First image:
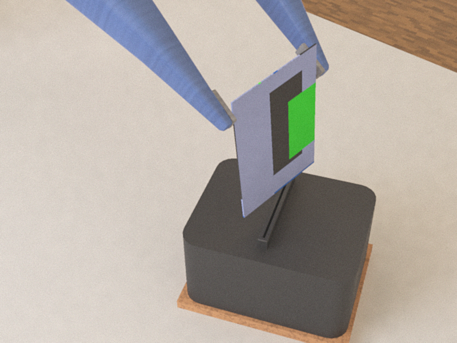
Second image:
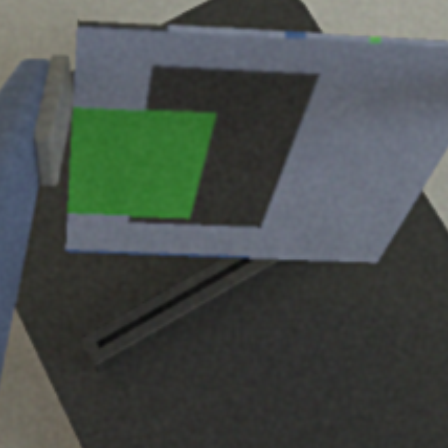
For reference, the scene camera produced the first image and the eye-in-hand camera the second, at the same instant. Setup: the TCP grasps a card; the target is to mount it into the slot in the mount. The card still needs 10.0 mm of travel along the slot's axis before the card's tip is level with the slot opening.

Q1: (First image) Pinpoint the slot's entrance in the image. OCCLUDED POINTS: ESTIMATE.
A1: (277, 203)
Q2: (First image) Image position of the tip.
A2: (279, 189)
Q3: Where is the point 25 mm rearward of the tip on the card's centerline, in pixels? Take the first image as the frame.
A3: (278, 159)
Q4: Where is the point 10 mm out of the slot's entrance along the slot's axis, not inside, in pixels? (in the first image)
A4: (278, 190)
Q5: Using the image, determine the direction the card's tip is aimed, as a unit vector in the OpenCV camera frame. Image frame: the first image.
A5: [0.08, 0.64, 0.76]
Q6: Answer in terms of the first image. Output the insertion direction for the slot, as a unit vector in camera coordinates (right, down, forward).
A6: [0.01, 0.75, 0.66]
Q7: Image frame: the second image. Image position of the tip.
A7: (223, 254)
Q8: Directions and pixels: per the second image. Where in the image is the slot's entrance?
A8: (233, 267)
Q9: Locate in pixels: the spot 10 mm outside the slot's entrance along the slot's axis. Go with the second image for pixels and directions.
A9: (231, 253)
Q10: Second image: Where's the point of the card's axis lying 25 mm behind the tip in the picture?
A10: (240, 205)
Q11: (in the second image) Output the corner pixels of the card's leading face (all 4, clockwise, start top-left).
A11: (74, 247), (368, 257), (368, 262), (74, 252)
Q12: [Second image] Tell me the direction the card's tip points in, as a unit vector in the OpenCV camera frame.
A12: [-0.14, 0.53, 0.84]
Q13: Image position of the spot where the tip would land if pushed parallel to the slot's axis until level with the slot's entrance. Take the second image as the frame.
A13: (225, 269)
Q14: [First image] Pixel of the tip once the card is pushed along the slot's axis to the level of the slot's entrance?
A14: (278, 202)
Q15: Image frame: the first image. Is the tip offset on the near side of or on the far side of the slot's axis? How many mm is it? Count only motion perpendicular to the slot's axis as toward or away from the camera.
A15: 1.2 mm to the far side
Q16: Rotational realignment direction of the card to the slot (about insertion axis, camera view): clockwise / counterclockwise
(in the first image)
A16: counterclockwise
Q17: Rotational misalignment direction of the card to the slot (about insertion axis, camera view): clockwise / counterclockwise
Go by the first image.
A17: clockwise
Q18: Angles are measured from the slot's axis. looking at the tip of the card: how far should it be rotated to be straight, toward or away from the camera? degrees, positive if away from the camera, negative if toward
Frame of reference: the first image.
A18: -9°
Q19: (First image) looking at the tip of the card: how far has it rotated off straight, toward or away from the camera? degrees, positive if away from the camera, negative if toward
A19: +9°
